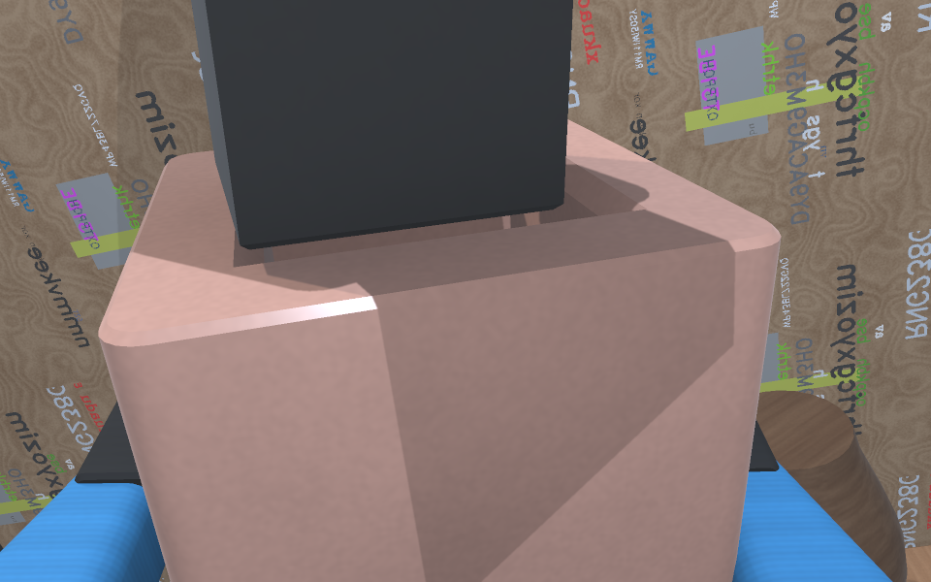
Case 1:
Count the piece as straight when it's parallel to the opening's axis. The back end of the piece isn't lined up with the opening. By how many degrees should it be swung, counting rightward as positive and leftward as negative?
-2°

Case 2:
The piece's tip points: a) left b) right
a

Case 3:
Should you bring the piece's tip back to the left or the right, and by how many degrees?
The right, 2°

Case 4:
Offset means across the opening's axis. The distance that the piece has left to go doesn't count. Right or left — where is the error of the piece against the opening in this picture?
Left

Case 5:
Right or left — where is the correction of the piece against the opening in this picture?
Right

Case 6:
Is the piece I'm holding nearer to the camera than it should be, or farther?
It's nearer than it should be.
